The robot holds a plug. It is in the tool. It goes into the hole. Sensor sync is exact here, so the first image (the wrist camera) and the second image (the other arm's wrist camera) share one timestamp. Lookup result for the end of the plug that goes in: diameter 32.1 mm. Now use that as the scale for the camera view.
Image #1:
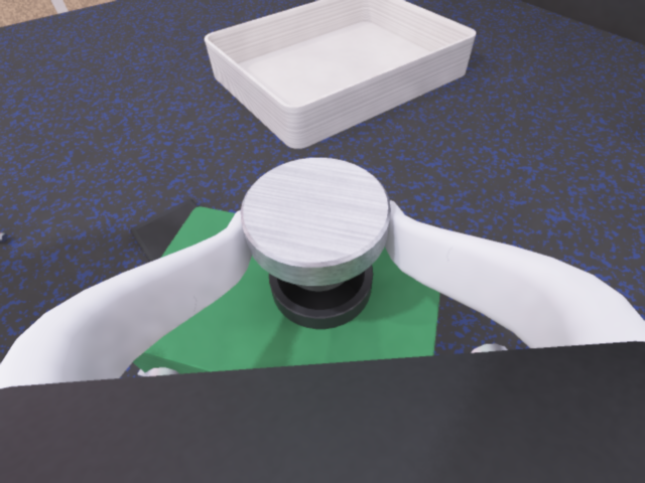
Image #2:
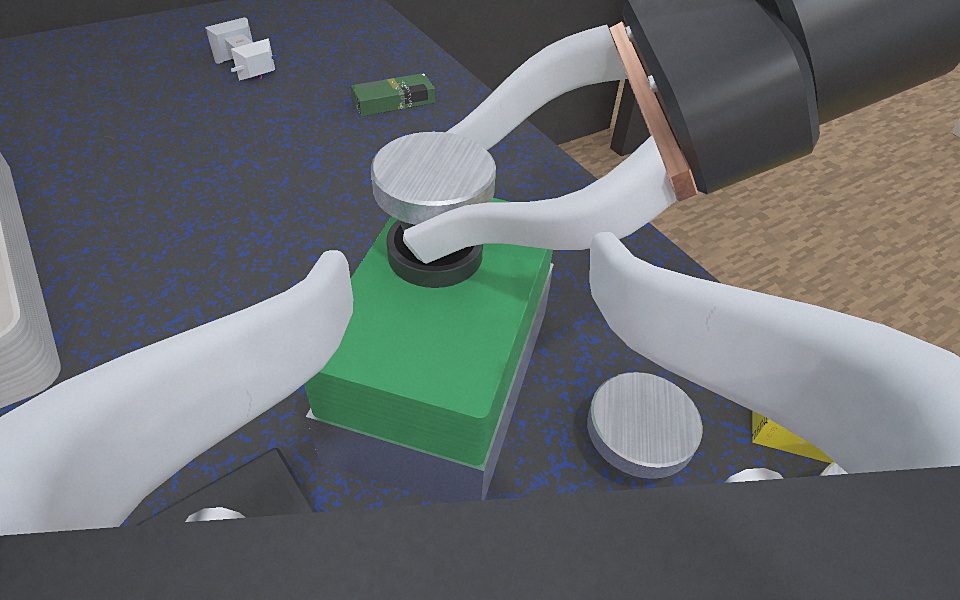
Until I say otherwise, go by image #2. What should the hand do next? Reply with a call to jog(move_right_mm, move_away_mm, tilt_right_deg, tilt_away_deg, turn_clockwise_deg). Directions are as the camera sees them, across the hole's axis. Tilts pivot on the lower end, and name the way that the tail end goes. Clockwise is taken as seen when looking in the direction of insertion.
jog(0.0, 0.3, 0, 0, 0)
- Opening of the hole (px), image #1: (320, 270)
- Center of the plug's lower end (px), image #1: (319, 262)
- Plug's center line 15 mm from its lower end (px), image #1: (317, 235)
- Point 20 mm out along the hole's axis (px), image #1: (318, 236)
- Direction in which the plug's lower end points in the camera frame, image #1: [0.03, 0.63, 0.78]
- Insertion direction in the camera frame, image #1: [0.03, 0.63, 0.78]
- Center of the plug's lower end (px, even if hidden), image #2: (434, 228)
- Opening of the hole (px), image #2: (435, 237)
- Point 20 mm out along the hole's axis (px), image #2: (434, 198)
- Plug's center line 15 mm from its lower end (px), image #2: (434, 197)
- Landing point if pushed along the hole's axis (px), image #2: (435, 238)
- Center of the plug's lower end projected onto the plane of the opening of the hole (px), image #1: (319, 270)
